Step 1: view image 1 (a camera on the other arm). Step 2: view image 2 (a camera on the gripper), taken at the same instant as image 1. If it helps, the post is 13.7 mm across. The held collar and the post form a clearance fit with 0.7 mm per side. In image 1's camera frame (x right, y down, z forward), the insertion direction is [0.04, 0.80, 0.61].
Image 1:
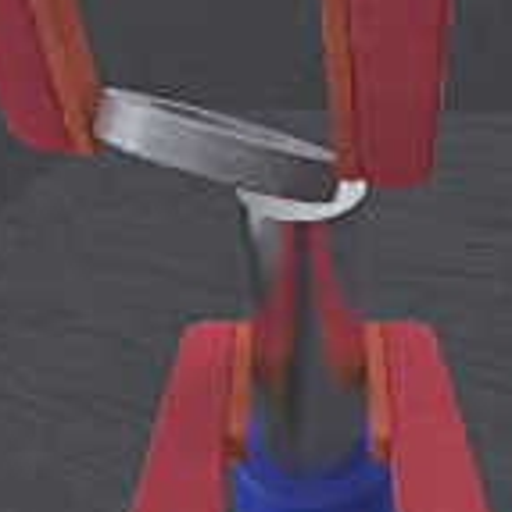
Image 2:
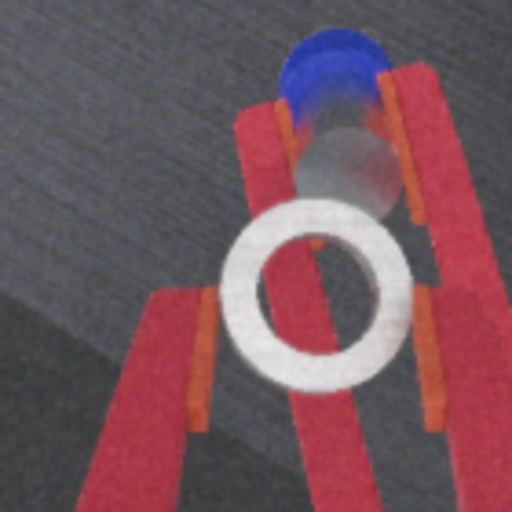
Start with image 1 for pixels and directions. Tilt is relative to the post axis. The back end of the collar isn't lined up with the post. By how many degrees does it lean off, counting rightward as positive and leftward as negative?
+20°

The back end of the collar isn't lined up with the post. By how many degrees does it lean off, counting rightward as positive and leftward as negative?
+20°

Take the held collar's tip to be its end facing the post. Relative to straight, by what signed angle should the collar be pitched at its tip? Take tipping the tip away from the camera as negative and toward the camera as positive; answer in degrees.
-26°

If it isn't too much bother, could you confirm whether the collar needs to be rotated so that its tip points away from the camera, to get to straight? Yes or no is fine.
Yes

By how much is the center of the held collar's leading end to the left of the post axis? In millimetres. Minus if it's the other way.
8.4

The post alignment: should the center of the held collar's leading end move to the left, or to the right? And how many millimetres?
8.4 mm right

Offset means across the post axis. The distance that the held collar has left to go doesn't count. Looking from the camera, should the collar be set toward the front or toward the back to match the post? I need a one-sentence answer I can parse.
It should be set toward the back.

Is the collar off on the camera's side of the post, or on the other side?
the camera's side

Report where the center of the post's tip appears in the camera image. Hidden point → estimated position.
(301, 183)

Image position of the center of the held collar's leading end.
(215, 167)

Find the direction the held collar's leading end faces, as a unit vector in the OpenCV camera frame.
[-0.29, 0.94, 0.17]

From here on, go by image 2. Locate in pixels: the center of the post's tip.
(348, 179)

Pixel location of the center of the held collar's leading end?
(312, 298)

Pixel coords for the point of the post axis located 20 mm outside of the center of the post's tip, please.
(354, 227)

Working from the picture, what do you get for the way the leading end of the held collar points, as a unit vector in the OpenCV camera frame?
[-0.18, 0.23, 0.96]

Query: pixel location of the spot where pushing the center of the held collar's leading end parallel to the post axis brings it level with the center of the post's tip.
(311, 272)

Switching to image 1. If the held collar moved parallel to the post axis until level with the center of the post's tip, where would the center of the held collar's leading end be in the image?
(222, 247)

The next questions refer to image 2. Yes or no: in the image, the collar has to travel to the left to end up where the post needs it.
No
